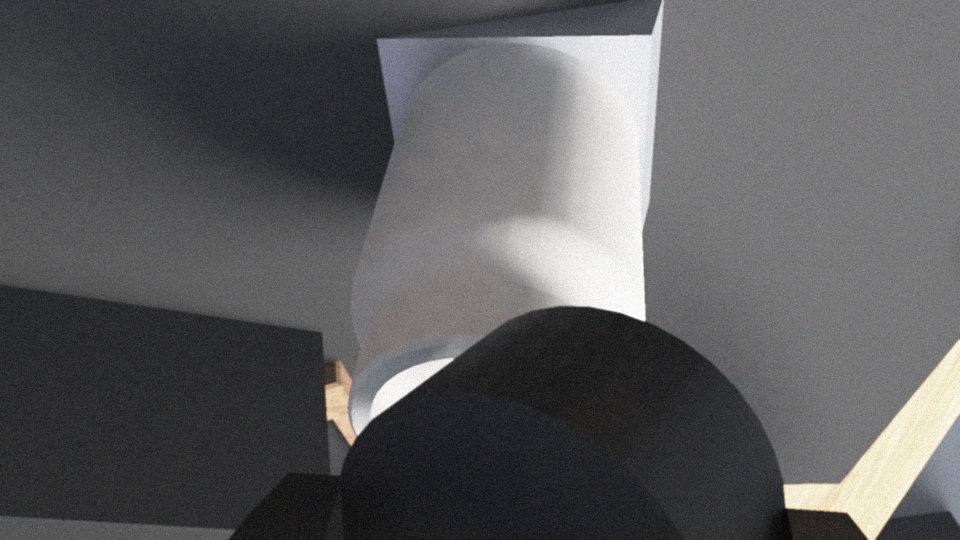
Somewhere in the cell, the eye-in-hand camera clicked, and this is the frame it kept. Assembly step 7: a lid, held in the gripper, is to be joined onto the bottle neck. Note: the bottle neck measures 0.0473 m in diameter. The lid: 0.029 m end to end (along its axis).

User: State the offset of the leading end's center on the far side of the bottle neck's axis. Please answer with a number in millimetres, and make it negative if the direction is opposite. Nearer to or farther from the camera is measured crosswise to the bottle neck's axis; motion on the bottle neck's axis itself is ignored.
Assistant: -13.9
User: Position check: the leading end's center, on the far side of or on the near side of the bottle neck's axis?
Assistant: Near side
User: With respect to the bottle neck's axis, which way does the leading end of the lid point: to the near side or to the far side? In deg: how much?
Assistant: 21° to the far side
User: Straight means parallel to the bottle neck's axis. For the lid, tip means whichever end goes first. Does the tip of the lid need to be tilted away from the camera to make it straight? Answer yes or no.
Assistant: no
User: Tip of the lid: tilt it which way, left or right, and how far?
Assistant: 25° to the left
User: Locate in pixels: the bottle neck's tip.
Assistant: [481, 431]
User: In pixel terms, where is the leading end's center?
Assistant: [602, 473]
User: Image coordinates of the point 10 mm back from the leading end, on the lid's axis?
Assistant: [572, 509]
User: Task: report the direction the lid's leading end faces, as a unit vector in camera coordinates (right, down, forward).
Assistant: [0.51, -0.32, 0.80]
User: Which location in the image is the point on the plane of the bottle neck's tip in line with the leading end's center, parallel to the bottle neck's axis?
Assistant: [602, 390]
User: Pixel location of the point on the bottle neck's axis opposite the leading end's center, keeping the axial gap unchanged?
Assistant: [471, 511]
